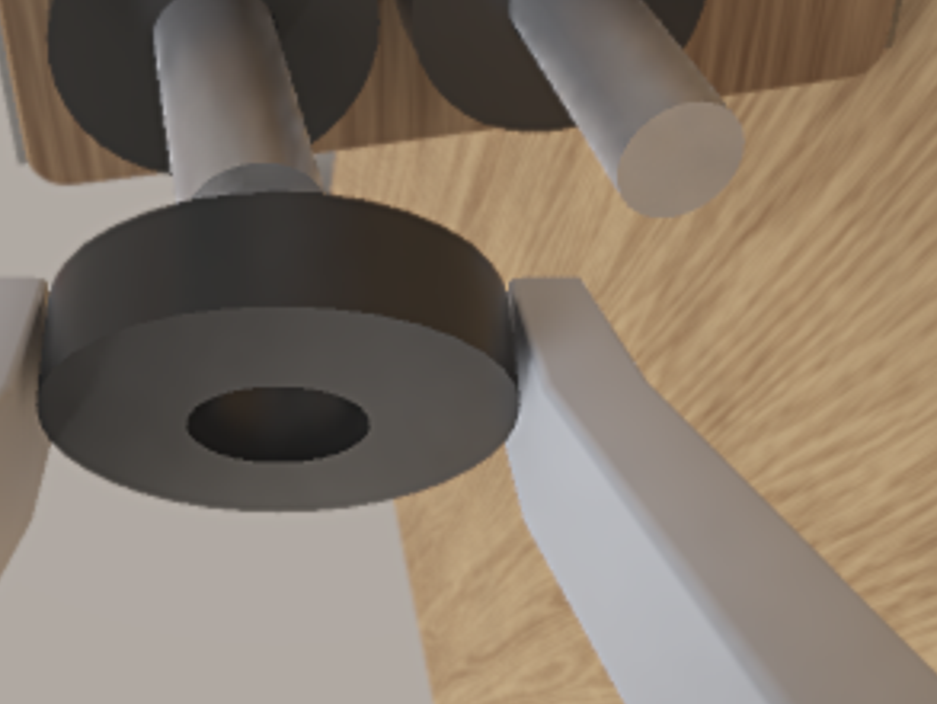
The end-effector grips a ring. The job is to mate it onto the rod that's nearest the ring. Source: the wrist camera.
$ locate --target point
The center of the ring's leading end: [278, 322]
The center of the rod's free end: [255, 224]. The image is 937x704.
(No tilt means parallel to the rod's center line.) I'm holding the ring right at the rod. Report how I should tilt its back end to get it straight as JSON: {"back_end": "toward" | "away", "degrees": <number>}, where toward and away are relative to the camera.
{"back_end": "toward", "degrees": 16}
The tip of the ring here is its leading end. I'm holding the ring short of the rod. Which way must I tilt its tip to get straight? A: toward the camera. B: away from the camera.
B
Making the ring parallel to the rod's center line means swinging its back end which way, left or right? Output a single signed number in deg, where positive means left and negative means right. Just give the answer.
-11
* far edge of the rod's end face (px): [268, 280]
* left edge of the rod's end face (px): [182, 240]
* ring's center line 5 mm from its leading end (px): [278, 374]
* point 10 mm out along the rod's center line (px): [271, 294]
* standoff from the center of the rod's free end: 13.6 mm
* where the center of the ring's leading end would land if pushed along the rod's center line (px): [256, 224]
